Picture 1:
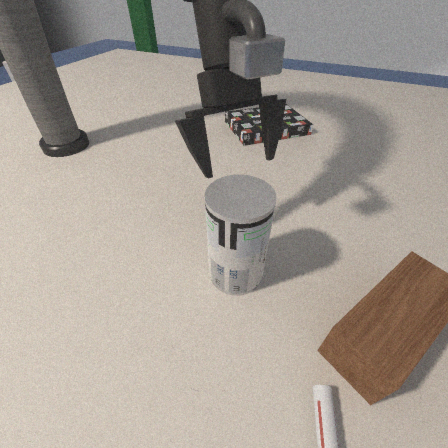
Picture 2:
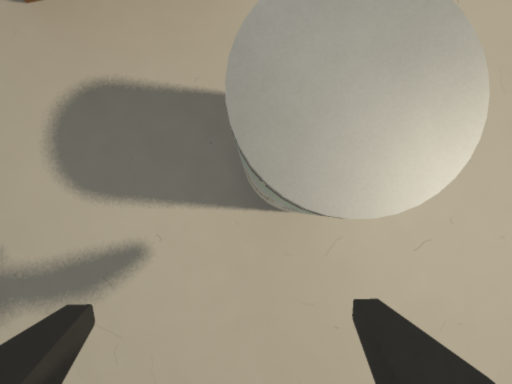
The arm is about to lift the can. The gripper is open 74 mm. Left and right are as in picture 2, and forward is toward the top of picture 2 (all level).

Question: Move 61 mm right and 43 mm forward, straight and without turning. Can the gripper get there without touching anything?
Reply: No.

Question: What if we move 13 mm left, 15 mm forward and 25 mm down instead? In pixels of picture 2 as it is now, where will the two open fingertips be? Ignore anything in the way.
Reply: (89, 250) and (295, 246)

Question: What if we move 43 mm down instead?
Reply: (142, 281) and (324, 278)

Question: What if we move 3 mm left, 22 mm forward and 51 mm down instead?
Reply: (141, 225) and (312, 222)

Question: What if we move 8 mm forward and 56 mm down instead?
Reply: (151, 256) and (318, 253)

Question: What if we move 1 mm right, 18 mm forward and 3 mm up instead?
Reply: (94, 250) and (358, 245)

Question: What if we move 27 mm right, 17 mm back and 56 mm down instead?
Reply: (212, 315) and (381, 312)
